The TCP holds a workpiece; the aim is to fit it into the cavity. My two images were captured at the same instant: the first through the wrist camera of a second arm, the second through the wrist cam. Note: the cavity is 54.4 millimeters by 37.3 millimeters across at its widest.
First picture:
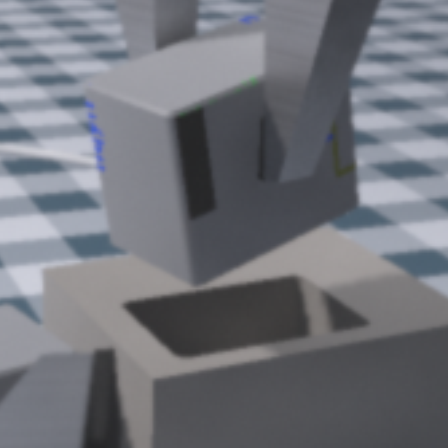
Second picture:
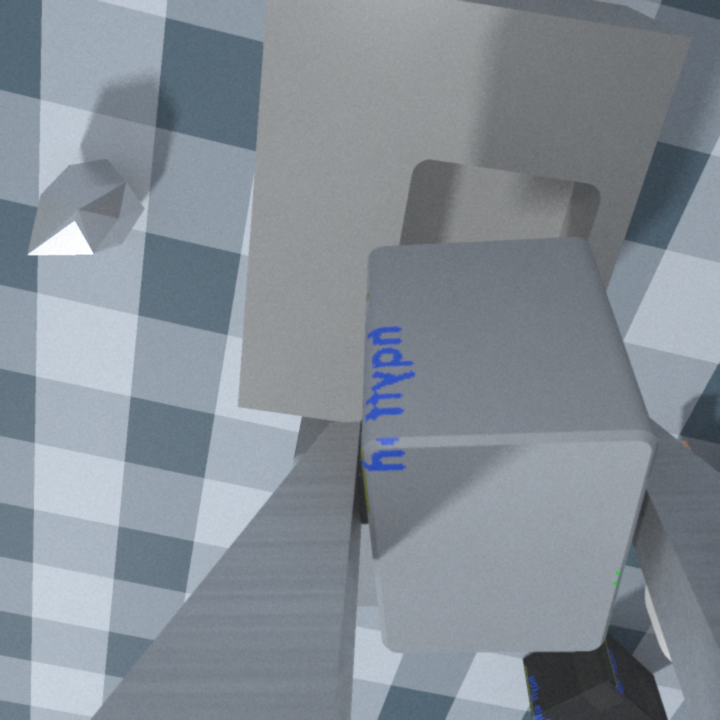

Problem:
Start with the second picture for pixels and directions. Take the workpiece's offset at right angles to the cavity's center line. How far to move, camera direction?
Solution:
1 mm toward the camera.
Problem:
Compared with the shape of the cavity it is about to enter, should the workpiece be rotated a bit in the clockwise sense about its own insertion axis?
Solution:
Yes
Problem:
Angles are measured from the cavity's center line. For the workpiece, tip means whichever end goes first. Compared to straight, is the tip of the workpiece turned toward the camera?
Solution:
Yes
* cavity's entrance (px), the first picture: x=243, y=313
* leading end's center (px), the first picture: x=235, y=225
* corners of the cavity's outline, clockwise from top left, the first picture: x=117, y=302, x=299, y=273, x=375, y=324, x=178, y=360
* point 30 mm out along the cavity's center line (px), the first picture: x=248, y=201
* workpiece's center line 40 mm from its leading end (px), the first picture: x=216, y=75
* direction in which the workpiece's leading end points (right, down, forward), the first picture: [0.15, 0.88, 0.46]
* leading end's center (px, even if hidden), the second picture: x=474, y=360
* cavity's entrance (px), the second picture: x=479, y=297
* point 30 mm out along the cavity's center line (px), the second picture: x=494, y=371
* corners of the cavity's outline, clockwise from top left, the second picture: x=414, y=156, x=605, y=186, x=533, y=414, x=373, y=391
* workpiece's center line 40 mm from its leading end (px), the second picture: x=496, y=541
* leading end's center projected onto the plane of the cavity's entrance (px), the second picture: x=465, y=304
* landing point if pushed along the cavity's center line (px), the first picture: x=231, y=311
